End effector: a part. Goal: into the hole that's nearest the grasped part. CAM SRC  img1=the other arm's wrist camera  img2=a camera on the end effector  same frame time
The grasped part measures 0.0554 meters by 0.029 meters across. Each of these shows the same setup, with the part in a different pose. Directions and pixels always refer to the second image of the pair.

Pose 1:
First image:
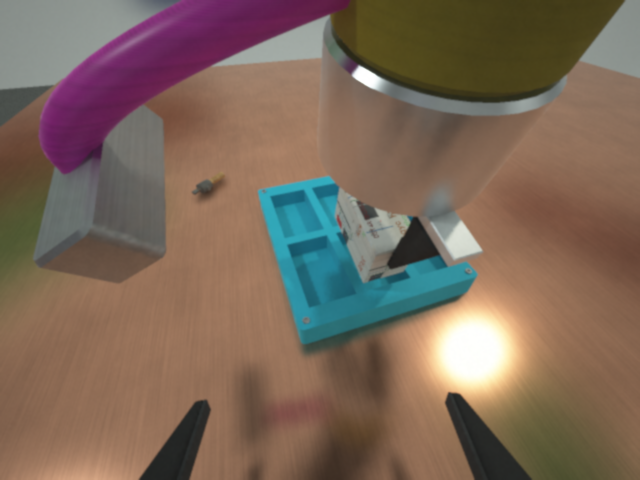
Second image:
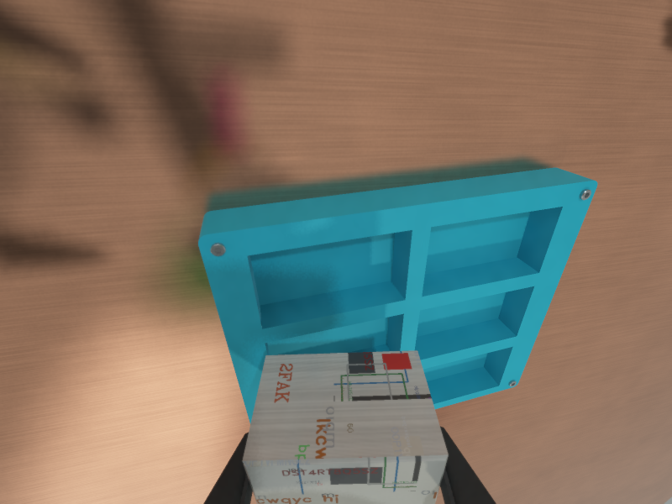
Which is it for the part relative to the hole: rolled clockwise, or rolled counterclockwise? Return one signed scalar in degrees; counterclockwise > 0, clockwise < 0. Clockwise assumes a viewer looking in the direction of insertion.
0.0
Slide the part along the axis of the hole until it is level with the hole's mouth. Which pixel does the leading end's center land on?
(332, 347)

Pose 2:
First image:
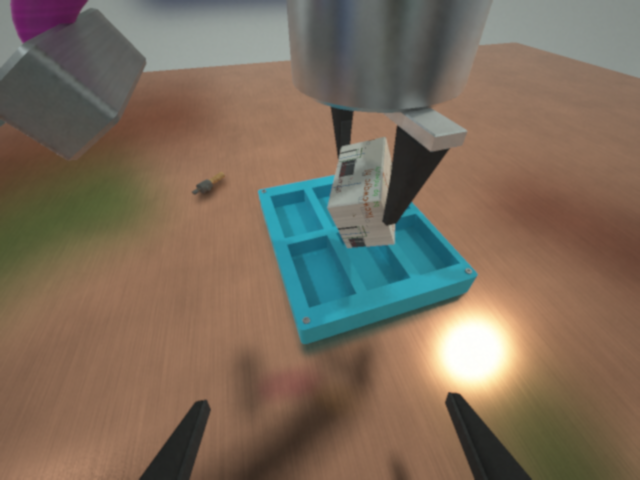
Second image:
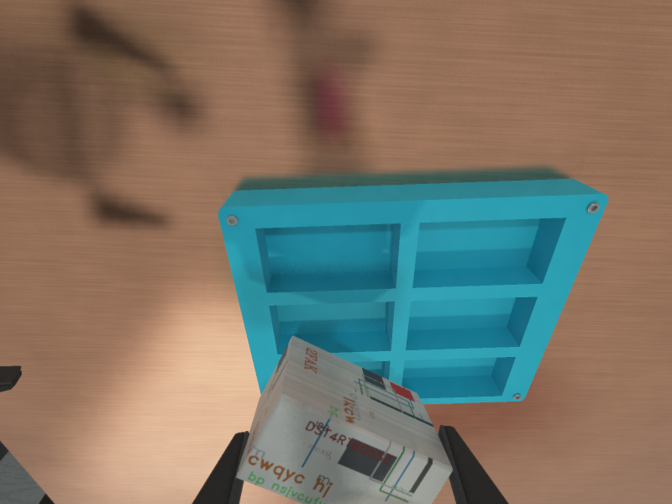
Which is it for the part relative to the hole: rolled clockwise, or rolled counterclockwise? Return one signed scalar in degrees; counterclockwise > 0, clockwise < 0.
-30.2
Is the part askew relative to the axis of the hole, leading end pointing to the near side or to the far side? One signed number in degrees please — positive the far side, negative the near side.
20.7
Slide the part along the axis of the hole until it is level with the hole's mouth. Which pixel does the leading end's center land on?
(337, 327)

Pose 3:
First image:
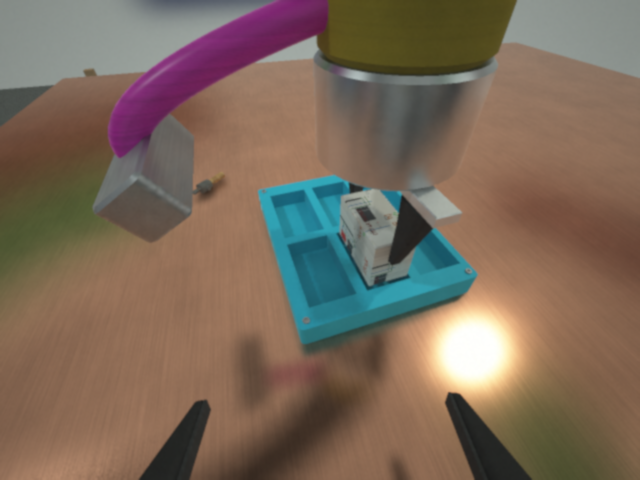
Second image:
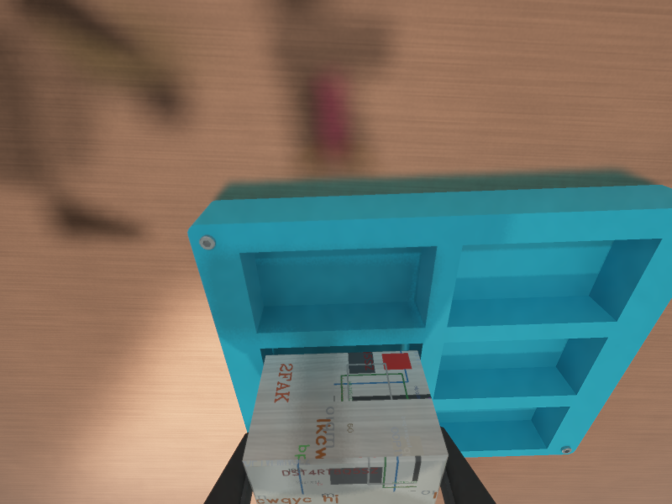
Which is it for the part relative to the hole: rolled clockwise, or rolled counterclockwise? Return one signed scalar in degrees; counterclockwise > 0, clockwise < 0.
0.0
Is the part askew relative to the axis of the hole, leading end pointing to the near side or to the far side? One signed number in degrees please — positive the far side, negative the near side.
0.0
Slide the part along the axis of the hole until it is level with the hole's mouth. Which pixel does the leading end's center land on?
(342, 376)

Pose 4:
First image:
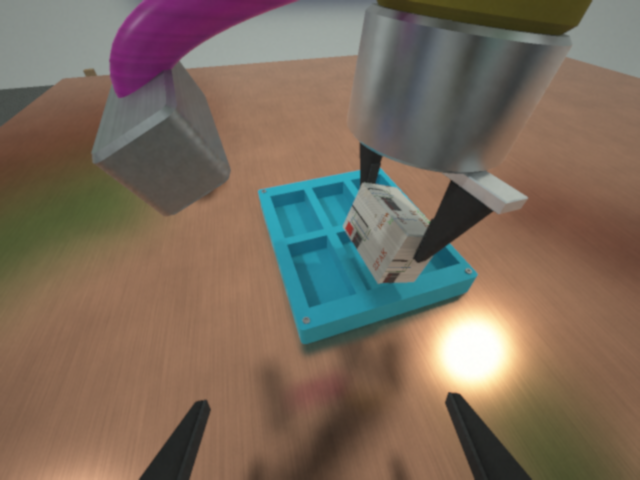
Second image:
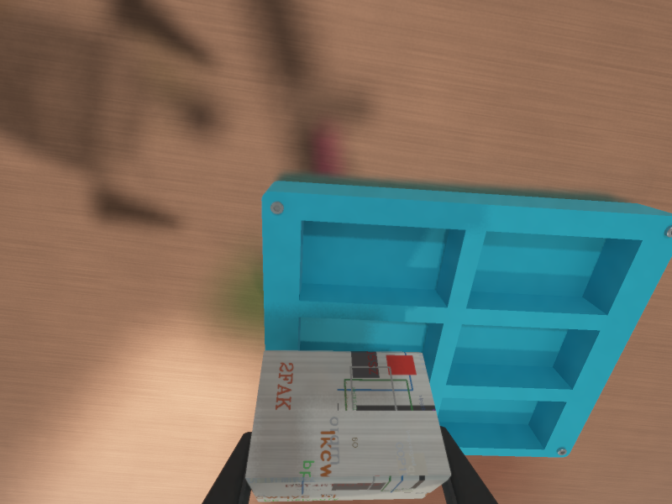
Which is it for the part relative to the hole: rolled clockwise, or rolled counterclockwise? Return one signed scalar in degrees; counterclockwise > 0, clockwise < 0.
0.2
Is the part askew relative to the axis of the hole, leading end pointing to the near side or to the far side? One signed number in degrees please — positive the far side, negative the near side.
-20.9
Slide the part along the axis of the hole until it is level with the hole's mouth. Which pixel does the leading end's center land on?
(339, 344)
